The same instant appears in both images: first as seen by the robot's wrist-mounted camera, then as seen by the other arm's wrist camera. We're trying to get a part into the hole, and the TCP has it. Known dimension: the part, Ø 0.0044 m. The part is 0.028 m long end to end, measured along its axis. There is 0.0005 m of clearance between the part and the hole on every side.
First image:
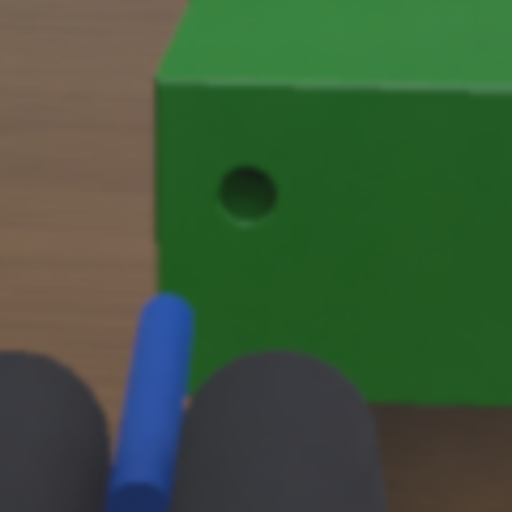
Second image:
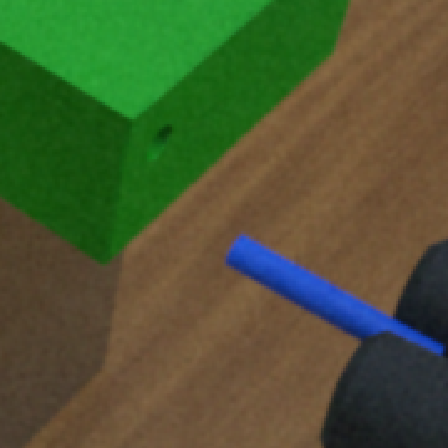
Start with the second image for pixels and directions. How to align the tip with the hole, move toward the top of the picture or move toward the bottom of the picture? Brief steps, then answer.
Tip at (234, 249), hole at (159, 143)
Gap along the axis ≈ 16.8 mm
Pushed straight in, it lands at (132, 185)
Its miss has a component of 50.4 px toward the bottom of the picture
Scale that way ≈ 7.36 px/mm
Offset = 50.4 / 7.36 = 6.8 mm
Final answer: up
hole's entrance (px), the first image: (247, 195)
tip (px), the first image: (165, 321)
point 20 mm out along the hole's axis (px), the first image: (226, 287)
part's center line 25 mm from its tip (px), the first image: (141, 486)
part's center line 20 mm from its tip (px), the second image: (373, 328)
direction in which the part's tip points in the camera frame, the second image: [-0.78, -0.48, 0.40]
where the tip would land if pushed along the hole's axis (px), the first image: (189, 240)

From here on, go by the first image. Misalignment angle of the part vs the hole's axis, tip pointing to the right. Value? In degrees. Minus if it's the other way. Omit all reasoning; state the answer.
-4

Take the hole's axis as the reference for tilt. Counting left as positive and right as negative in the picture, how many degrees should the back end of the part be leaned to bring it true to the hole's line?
4°
